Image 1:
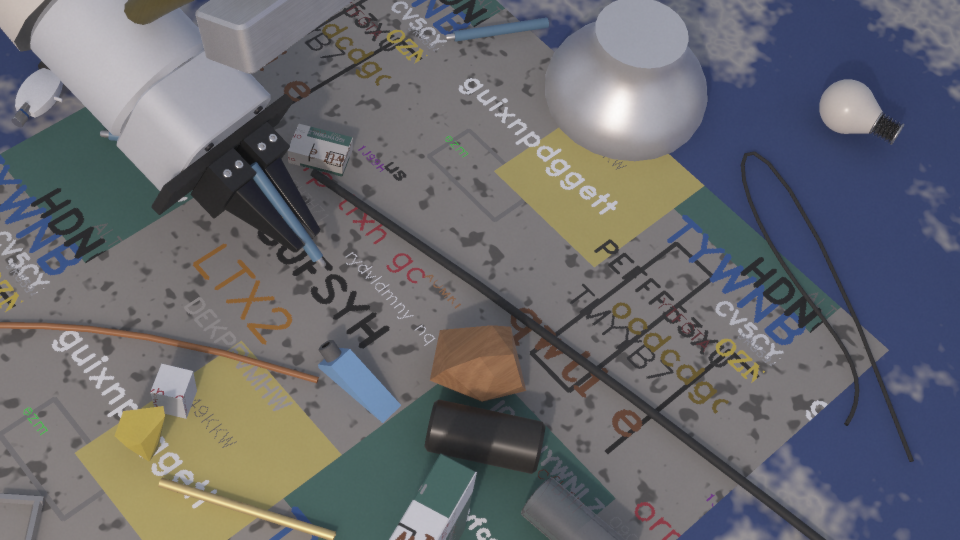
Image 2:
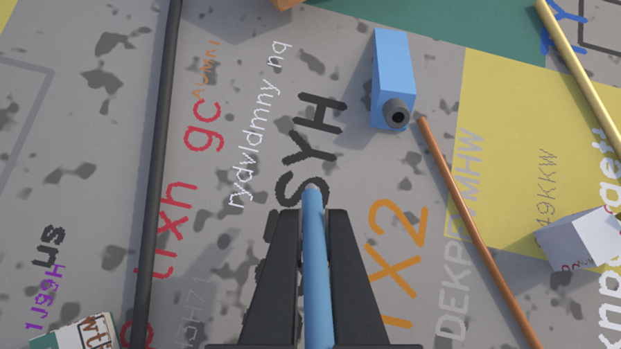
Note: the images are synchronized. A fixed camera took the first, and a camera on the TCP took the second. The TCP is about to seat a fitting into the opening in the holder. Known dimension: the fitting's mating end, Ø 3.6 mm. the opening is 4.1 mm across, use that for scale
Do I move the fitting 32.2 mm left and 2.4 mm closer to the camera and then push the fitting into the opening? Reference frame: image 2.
Not yet. That move goes the wrong way. Swing the fitting's tail end 2° closer to the camera, pivoting on its tip. Shift the fitting 32.2 mm right and 2.4 mm closer to the camera. Then push it straight in.
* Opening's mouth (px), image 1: x=325, y=344
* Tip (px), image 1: x=323, y=266
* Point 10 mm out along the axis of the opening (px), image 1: x=314, y=328
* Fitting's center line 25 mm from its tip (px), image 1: x=294, y=225
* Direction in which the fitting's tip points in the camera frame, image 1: [0.53, 0.79, 0.31]
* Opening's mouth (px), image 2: x=398, y=117
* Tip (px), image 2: x=311, y=186
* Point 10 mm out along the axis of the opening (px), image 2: x=404, y=130
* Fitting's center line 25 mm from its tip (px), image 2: x=314, y=243
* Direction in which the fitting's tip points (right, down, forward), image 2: [-0.03, -0.55, 0.83]
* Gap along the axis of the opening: 25.8 mm
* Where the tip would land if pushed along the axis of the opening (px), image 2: x=309, y=146
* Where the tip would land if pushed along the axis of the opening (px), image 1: x=351, y=307

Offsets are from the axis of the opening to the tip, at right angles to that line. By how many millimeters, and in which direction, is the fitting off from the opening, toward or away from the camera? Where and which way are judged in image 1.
24.7 mm away from the camera
